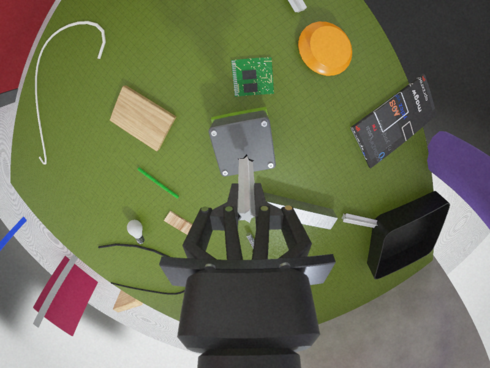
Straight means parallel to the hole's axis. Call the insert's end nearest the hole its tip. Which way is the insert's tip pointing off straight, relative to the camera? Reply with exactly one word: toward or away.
toward
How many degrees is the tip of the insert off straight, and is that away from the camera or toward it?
2°, toward the camera
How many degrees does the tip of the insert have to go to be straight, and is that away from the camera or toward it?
2°, away from the camera
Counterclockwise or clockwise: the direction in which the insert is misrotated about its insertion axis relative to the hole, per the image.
clockwise
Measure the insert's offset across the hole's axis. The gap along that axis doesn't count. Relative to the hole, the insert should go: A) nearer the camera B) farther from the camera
B
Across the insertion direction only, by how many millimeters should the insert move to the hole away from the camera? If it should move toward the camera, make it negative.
+5.9 mm
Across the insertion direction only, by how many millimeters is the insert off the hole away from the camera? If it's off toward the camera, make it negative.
-5.9 mm
